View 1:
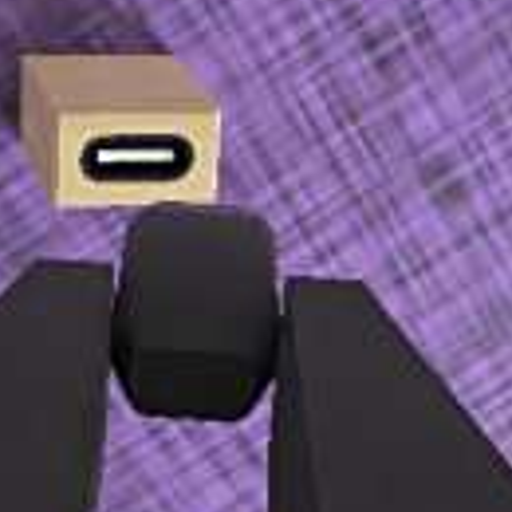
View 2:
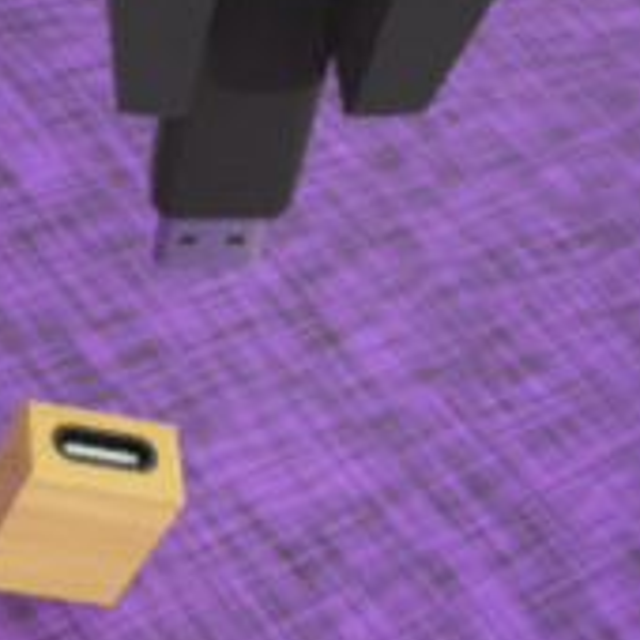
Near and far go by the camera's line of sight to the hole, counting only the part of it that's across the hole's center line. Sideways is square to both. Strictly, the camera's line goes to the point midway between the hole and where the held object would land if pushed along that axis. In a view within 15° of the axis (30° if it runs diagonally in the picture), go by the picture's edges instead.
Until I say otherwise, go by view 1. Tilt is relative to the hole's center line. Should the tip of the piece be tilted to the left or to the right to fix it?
The tip should be tilted to the left.
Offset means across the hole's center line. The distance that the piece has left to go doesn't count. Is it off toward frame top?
Yes
